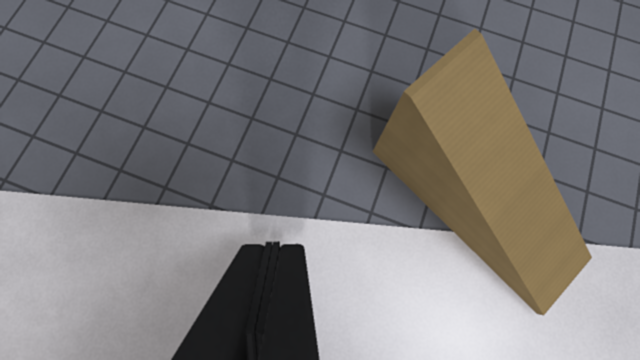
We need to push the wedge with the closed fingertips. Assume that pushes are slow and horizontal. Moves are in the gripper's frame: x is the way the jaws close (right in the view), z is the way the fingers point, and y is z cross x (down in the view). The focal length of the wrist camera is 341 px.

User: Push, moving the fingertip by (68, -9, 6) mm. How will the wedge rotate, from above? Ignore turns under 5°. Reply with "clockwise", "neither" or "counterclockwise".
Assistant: counterclockwise

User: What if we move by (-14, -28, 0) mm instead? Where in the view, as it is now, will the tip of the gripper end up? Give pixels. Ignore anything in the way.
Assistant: (207, 159)

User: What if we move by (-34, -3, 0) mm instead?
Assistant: (142, 252)
